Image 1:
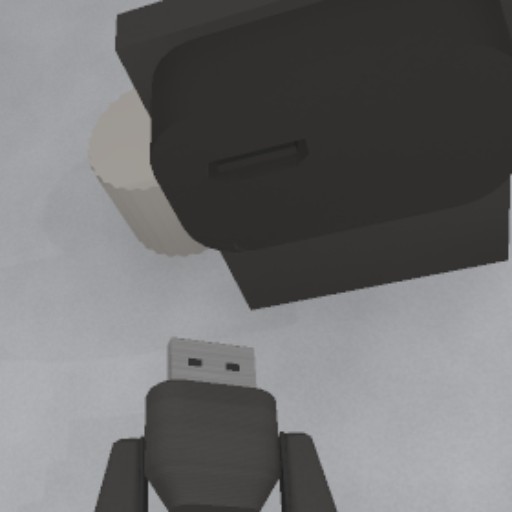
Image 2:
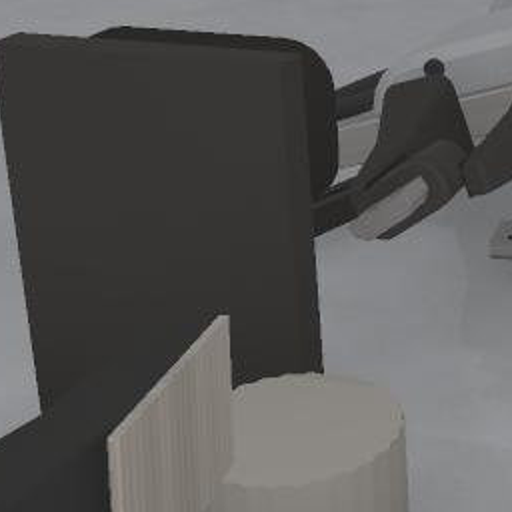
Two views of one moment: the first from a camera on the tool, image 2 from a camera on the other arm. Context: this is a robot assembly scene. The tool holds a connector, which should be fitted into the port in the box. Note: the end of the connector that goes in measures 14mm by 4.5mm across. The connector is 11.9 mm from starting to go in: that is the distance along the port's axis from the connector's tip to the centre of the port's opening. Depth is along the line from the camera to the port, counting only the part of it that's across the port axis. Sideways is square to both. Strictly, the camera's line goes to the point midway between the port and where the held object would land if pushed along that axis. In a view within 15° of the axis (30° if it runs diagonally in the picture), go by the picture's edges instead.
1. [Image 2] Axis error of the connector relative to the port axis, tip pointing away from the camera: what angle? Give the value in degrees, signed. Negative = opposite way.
0

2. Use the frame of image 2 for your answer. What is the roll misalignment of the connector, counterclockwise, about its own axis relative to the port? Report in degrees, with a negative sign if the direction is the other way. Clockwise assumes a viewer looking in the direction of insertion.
-35

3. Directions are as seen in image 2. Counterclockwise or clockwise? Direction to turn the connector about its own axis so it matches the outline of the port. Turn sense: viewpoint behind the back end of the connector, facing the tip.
counterclockwise

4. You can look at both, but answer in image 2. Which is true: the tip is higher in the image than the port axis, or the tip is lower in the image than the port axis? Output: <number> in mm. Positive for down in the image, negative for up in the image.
30
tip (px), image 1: (209, 348)
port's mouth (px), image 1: (257, 163)
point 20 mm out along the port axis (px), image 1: (265, 283)
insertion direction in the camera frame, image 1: [-0.03, -0.89, 0.46]
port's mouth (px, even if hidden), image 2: (261, 96)
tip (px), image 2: (381, 219)
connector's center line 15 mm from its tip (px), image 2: (412, 191)
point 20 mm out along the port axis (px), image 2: (314, 66)
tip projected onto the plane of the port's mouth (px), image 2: (352, 244)
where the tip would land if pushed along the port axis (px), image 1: (207, 288)
